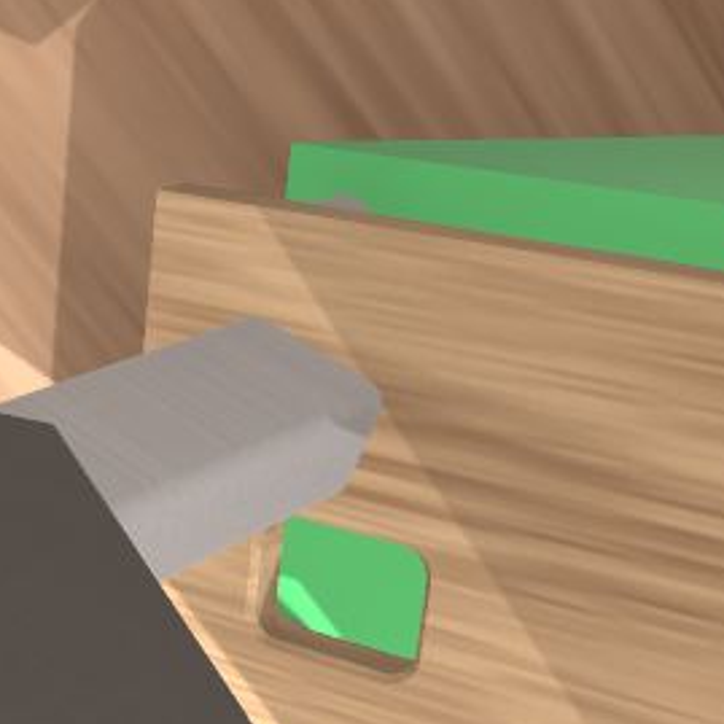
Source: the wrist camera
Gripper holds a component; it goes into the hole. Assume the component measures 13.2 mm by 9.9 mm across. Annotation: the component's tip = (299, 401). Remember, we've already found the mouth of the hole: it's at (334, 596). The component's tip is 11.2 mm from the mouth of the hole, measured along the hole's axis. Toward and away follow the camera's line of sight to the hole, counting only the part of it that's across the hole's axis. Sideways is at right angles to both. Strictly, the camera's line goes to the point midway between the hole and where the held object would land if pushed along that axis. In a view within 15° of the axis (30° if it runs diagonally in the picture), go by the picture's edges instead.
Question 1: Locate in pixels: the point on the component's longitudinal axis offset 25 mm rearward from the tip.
(115, 478)

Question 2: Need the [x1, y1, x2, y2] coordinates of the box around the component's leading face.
[222, 321, 380, 482]

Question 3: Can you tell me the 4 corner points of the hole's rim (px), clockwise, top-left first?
(262, 510), (427, 554), (409, 684), (249, 634)

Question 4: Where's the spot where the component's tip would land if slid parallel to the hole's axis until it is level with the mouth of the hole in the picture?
(360, 373)

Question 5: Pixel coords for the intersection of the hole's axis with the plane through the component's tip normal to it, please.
(273, 634)

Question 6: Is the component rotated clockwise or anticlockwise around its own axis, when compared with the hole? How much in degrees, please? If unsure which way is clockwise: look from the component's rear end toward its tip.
clockwise, 18°

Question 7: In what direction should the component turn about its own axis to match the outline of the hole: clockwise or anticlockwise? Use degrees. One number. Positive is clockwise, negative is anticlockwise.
-18

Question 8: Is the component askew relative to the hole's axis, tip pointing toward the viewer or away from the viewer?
toward

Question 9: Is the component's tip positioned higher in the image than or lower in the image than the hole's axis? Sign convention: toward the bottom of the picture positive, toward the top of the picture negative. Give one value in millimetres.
-15.1

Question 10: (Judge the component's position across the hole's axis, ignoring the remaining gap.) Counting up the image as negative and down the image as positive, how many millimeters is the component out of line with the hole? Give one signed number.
-15.1 mm

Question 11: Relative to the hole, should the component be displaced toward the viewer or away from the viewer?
Away from the viewer
